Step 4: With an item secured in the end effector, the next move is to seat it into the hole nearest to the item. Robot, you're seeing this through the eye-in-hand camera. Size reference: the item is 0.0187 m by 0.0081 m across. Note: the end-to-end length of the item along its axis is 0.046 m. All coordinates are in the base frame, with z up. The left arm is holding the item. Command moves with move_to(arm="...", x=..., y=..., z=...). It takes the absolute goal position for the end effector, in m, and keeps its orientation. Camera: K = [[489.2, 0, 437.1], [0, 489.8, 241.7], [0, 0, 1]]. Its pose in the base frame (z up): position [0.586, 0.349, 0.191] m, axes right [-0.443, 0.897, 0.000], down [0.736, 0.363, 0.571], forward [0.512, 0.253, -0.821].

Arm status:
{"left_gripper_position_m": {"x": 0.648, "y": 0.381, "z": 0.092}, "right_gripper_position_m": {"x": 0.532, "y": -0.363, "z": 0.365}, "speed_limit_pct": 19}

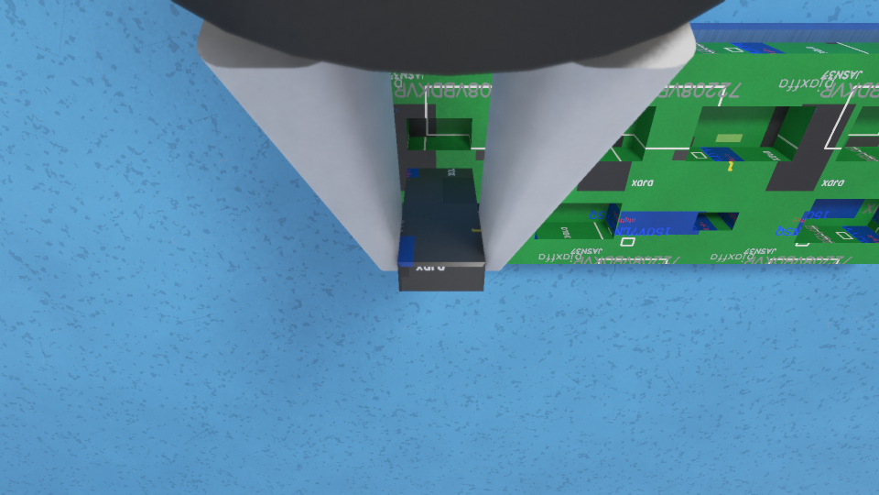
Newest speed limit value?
19%
